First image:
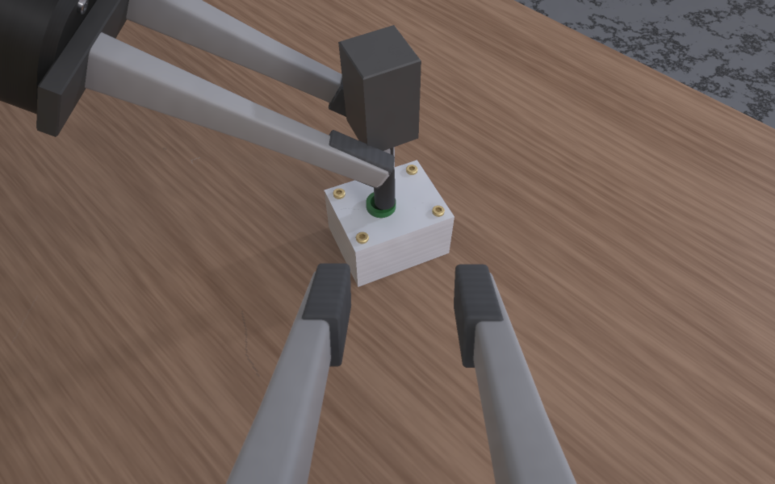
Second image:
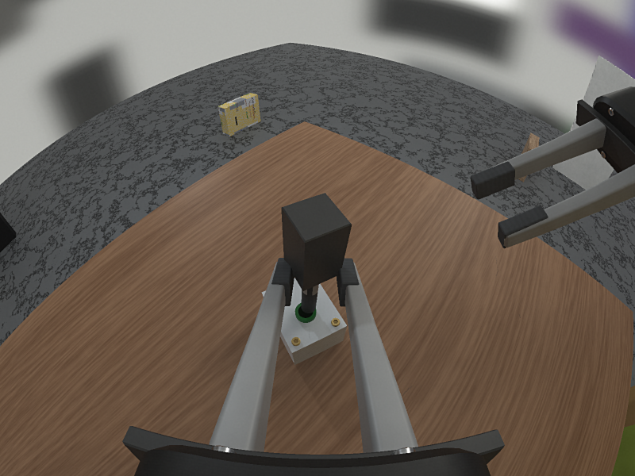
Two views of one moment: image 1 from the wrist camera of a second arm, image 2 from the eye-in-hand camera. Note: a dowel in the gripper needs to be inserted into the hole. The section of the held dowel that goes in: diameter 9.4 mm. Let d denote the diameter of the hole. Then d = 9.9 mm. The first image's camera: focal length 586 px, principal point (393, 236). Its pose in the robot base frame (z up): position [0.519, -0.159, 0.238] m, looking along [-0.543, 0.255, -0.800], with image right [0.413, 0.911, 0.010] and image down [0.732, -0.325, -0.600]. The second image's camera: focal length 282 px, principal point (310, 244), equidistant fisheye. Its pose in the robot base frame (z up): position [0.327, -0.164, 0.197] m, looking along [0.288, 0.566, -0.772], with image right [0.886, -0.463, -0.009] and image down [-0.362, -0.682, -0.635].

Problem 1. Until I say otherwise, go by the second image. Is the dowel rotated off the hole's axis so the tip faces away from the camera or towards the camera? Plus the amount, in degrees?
Away, 1 deg

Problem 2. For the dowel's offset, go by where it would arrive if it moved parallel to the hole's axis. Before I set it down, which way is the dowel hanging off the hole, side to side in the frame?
Right

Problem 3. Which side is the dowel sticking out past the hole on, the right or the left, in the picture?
right

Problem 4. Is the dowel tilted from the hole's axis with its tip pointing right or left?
Left

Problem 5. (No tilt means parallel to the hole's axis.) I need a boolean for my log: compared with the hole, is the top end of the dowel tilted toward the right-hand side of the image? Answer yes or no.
yes

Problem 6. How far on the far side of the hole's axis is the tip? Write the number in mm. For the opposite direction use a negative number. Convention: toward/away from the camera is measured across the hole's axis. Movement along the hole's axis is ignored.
2
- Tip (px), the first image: (384, 201)
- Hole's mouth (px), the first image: (381, 201)
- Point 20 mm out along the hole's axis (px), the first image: (380, 171)
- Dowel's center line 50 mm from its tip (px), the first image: (381, 121)
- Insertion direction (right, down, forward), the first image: [-0.01, 0.60, 0.80]
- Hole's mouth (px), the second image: (305, 311)
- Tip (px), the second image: (308, 306)
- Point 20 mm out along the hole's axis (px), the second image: (304, 296)
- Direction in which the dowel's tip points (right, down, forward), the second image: [-0.04, 0.62, 0.78]
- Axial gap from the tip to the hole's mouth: 3 mm
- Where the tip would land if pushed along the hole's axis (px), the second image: (308, 308)
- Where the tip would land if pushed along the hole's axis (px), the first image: (384, 205)
